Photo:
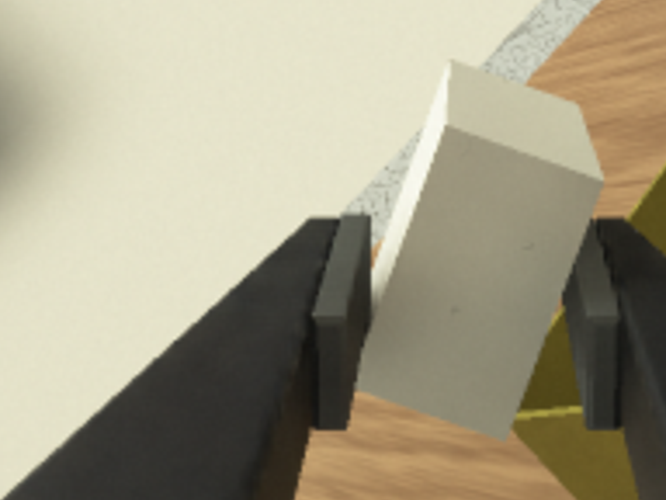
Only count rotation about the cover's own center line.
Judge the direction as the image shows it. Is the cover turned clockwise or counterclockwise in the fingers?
clockwise
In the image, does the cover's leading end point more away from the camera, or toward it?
away
